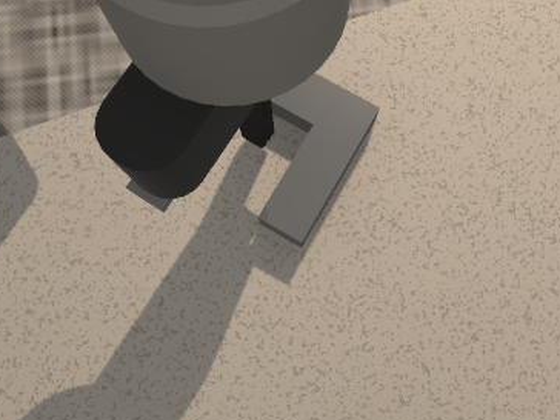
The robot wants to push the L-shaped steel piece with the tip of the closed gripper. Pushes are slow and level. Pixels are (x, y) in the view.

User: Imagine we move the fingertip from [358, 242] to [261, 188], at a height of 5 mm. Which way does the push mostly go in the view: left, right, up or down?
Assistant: left

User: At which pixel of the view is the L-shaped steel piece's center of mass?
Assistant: [313, 145]

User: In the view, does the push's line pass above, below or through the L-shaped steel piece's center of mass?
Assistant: Below it

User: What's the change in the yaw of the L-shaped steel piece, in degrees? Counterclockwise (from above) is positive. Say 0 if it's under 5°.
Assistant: -41
